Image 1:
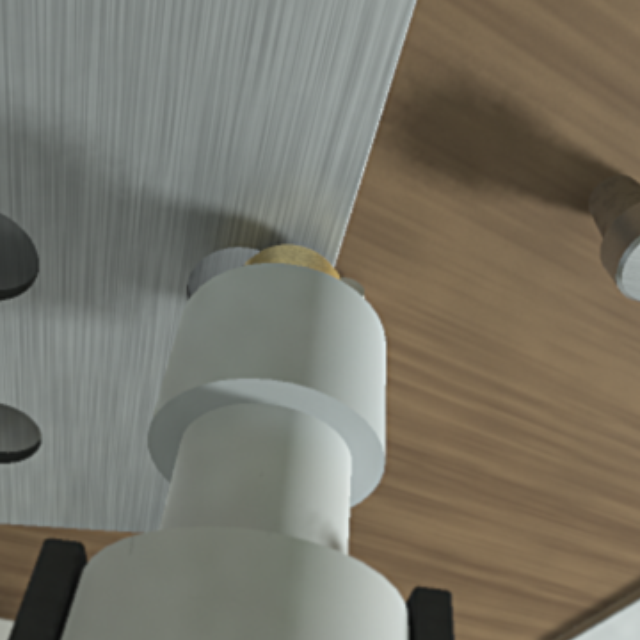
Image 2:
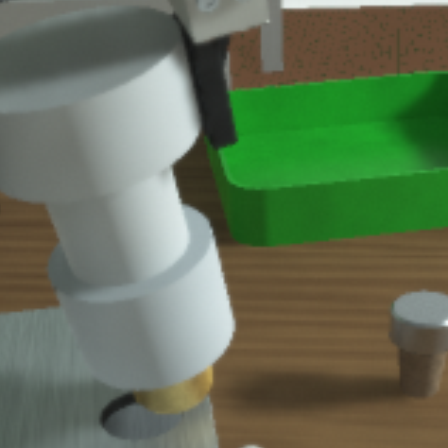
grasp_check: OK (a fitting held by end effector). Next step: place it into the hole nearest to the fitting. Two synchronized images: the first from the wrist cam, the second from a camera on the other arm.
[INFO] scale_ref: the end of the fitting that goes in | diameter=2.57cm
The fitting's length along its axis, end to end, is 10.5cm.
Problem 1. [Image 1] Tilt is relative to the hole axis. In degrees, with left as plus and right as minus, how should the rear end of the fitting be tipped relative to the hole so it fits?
-10°
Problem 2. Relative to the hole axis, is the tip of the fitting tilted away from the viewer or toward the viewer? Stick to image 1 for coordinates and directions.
Toward
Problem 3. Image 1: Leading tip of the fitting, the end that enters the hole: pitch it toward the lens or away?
Away
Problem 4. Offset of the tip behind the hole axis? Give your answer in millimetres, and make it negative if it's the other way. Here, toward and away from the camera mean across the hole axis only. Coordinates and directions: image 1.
-4
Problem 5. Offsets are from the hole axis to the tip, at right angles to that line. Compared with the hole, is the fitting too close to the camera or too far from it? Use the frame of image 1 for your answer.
Too close
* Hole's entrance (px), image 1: (239, 292)
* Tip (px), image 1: (290, 283)
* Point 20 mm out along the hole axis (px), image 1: (240, 343)
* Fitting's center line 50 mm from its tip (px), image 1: (267, 447)
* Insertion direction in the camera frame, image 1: [-0.09, -0.68, 0.73]
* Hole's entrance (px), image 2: (141, 414)
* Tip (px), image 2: (175, 388)
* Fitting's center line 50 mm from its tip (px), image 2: (132, 257)
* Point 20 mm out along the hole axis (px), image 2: (132, 360)
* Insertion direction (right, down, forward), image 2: [0.05, 0.78, 0.62]
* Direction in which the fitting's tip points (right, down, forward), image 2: [0.17, 0.67, 0.72]
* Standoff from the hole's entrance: 3 mm
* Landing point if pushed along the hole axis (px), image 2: (176, 396)
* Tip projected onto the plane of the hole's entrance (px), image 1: (289, 275)
